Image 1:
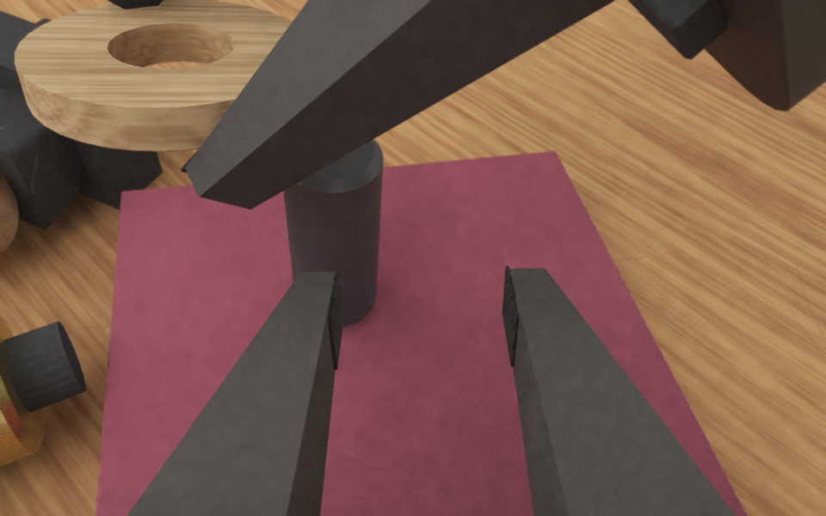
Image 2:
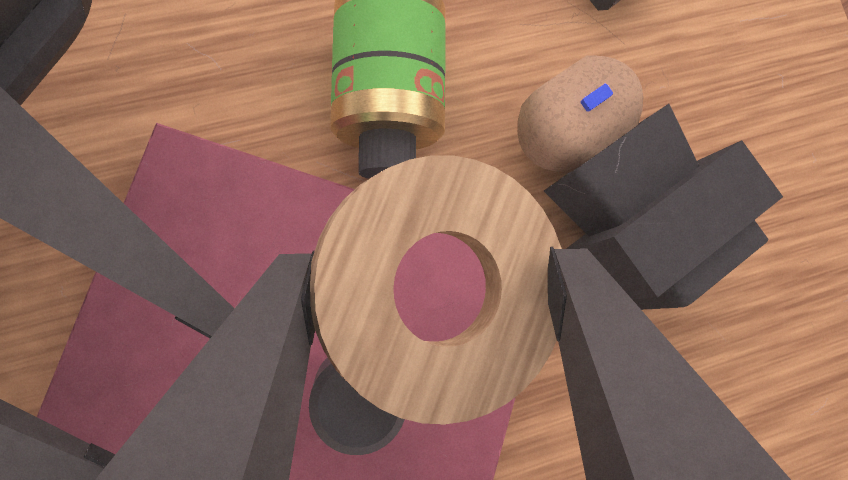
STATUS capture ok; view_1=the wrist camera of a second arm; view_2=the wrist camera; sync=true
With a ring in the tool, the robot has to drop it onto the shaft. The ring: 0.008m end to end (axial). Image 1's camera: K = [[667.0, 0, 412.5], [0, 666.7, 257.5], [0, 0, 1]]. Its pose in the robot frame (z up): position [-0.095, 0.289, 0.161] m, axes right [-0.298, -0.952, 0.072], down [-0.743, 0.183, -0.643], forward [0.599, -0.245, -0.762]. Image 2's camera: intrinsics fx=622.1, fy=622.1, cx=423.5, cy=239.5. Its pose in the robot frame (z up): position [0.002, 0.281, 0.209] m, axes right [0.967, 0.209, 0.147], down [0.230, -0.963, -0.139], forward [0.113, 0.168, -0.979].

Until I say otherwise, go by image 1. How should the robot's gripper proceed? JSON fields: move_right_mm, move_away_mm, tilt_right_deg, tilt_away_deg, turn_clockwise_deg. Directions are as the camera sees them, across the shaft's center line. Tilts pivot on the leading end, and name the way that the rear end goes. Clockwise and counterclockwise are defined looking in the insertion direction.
{"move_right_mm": 28.5, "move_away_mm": -7.0, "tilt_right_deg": -3, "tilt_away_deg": -11, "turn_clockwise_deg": 0}
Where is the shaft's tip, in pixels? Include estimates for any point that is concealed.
x=332, y=149
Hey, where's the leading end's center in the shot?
x=178, y=84
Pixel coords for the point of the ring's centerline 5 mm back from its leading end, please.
x=174, y=59
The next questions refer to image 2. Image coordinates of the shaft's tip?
x=359, y=405
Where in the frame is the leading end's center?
x=435, y=287
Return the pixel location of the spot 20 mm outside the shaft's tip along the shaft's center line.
x=363, y=418
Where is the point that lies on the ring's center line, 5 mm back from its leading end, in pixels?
x=444, y=288
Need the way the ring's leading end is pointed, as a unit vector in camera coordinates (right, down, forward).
[-0.31, 0.03, 0.95]
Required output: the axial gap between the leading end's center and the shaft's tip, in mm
14.0 mm
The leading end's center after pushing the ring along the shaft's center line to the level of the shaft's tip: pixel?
x=425, y=290
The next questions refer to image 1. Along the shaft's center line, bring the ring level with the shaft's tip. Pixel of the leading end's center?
x=191, y=140
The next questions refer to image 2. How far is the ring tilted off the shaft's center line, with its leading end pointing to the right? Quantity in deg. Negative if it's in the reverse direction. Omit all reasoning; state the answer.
-10
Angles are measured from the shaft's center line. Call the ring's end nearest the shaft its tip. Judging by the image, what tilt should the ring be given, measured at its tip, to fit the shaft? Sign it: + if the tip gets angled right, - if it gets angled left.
10°
